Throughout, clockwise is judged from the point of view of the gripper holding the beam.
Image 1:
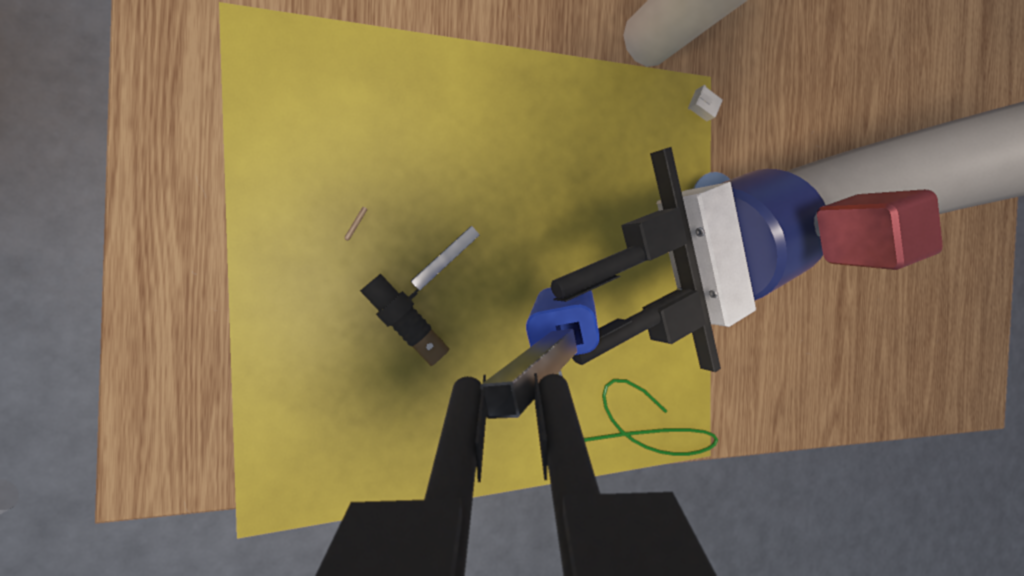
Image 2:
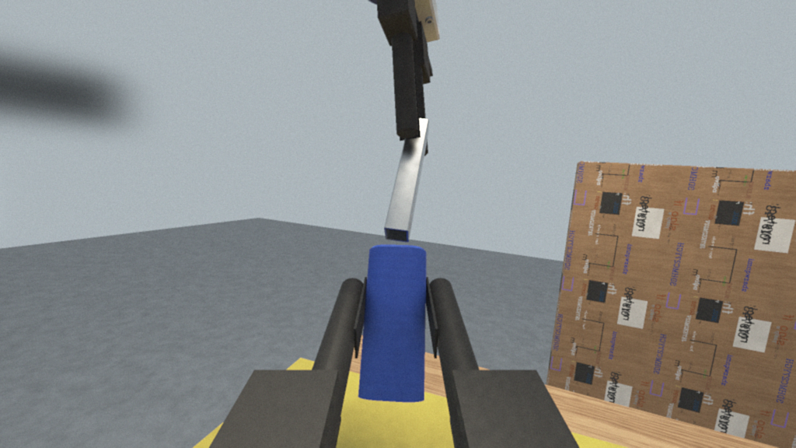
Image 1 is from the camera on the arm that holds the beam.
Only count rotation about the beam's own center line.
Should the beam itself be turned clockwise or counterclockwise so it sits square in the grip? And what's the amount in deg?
10.6 degrees clockwise
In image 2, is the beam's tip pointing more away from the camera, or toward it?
toward
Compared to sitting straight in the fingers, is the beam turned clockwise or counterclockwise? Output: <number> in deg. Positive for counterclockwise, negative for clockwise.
10.6
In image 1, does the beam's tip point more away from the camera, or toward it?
away
